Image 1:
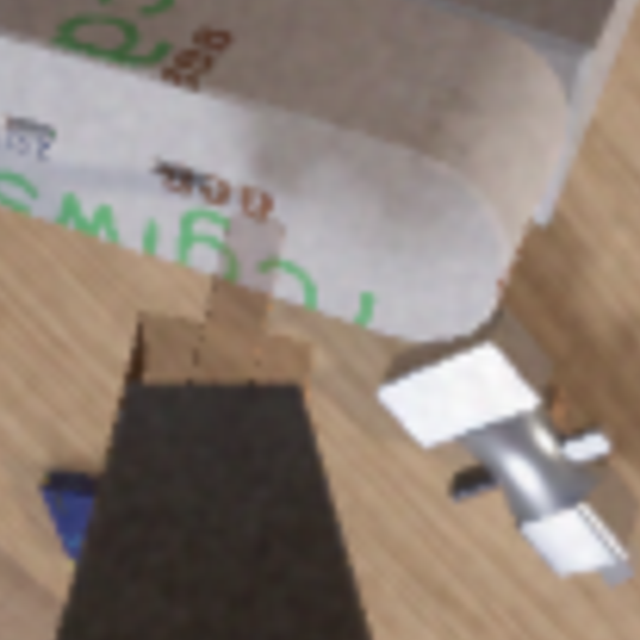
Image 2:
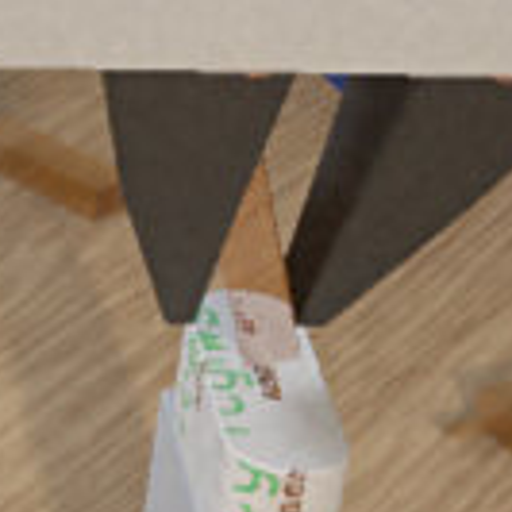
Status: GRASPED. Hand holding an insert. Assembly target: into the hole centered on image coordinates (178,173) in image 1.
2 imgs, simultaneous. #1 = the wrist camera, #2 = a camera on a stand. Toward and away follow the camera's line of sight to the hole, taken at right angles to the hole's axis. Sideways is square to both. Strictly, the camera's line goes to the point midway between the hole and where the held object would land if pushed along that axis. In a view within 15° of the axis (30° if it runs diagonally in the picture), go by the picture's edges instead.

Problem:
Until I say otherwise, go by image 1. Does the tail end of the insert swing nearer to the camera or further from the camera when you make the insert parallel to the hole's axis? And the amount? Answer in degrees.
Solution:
Nearer, 12°
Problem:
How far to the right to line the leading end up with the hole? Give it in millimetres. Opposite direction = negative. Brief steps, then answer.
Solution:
Leading end at (258,218), hole at (178,173)
Gap along the axis ≈ 2.1 mm
Pushed straight in, it lands at (267,204)
Its miss has a component of 91.0 px to the right
Scale that way ≈ 11.57 px/mm
Offset = 91.0 / 11.57 = 7.9 mm
So: -7.9
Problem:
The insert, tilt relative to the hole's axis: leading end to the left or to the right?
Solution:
Left
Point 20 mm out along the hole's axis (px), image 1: (75,317)
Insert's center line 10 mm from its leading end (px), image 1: (235,319)
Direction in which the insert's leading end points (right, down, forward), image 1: [0.20, -0.92, 0.33]
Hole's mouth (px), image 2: (267,371)
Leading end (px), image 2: (276,388)
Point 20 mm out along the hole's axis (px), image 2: (284,272)
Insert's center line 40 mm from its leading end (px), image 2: (242,217)
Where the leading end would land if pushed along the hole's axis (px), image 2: (274,398)
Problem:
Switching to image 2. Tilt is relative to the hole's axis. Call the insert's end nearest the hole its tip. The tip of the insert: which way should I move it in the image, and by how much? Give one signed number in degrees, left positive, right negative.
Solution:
14°
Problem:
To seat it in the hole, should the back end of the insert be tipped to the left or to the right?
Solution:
right
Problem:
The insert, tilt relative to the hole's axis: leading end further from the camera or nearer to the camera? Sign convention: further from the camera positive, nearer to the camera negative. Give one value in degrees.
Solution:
16
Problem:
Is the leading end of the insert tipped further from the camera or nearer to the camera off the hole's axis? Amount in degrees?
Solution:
Further, 16°
